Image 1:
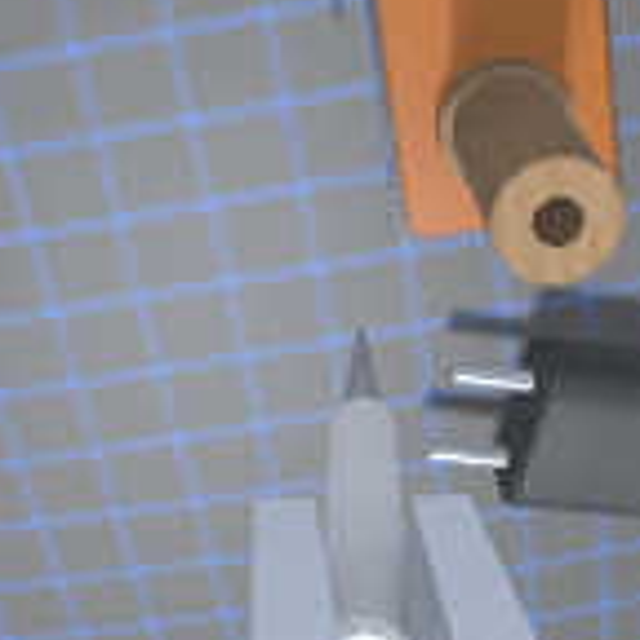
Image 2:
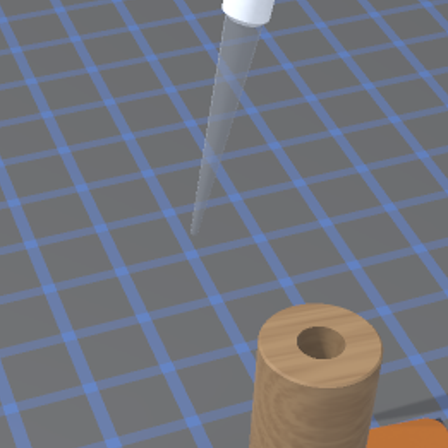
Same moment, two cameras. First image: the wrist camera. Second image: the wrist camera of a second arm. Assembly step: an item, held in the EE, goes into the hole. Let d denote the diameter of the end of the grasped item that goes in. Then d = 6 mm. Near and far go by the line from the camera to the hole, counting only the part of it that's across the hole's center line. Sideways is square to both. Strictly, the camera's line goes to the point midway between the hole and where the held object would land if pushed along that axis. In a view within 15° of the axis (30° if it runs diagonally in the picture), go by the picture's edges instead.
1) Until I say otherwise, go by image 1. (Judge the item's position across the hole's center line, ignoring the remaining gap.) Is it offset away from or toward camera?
Away

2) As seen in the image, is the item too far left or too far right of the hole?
Too far left

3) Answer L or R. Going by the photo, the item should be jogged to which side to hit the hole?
R

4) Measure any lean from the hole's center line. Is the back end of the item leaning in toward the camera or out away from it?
toward

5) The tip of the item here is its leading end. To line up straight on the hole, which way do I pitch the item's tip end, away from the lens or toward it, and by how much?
Toward the lens, 12°

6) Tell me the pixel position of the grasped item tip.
(360, 331)

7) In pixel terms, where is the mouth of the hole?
(558, 222)

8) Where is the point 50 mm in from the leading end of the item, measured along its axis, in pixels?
(362, 456)

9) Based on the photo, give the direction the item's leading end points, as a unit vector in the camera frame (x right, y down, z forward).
[0.13, -0.17, 0.98]

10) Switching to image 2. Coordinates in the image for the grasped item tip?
(193, 233)

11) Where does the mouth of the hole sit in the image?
(321, 342)

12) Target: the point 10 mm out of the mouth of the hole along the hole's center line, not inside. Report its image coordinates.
(327, 295)

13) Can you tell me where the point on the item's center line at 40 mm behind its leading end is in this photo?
(245, 16)

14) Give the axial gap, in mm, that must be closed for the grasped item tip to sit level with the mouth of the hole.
1.4 mm

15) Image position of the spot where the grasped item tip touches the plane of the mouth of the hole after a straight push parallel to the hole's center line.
(193, 239)

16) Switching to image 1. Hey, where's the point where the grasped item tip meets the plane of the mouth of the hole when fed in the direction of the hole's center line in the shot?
(360, 327)

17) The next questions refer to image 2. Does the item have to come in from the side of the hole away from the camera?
Yes

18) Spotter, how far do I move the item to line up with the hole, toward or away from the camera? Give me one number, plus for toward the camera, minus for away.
+24.5 mm

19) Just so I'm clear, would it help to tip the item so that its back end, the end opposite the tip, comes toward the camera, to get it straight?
Yes

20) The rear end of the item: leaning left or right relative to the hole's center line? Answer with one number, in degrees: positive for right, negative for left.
10

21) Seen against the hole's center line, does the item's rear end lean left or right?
right
